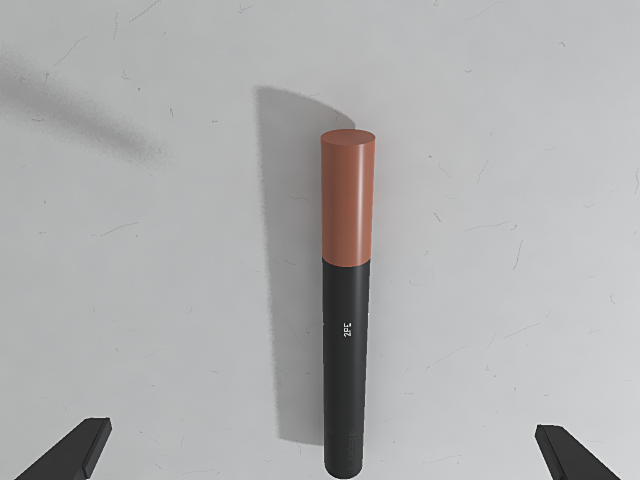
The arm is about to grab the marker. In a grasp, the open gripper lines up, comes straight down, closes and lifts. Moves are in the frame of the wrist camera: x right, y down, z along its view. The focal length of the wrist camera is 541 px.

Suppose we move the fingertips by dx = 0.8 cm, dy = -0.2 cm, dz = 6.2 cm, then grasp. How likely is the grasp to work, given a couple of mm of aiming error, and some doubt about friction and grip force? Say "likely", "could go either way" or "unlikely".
could go either way

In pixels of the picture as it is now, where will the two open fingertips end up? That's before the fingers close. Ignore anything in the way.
(199, 358) and (490, 363)

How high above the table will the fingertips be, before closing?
1.0 cm

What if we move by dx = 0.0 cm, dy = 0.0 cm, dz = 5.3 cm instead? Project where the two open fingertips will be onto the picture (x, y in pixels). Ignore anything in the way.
(169, 371) and (474, 376)

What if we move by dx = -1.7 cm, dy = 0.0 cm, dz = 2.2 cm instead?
(81, 396) and (445, 402)

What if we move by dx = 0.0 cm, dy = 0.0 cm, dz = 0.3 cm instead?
(115, 419) and (531, 426)

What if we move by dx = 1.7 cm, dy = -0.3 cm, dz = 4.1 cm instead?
(210, 371) and (537, 376)

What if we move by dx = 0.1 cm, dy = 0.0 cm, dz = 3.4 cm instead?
(156, 386) and (495, 391)
